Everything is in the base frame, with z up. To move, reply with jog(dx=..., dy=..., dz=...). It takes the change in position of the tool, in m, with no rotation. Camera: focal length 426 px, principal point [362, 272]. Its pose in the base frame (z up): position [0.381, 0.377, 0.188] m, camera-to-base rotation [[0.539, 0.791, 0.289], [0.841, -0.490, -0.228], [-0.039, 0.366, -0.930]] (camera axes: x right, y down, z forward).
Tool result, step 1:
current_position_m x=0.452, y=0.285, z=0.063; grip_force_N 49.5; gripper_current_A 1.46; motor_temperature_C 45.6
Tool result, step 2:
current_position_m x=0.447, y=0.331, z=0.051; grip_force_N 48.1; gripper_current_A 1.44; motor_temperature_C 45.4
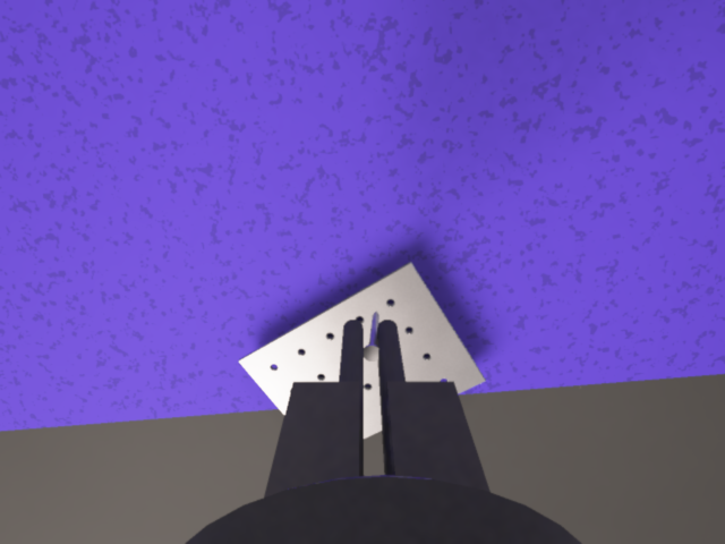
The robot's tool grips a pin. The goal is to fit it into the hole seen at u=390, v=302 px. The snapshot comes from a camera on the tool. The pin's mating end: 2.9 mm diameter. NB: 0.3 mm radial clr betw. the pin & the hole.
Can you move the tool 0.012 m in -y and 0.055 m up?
jog(dx=0.000, dy=-0.012, dz=0.055)
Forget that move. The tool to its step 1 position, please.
jog(dx=0.005, dy=-0.046, dz=0.012)
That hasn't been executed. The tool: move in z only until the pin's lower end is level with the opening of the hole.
jog(dx=0.000, dy=0.000, dz=-0.023)
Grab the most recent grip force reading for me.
48.1 N
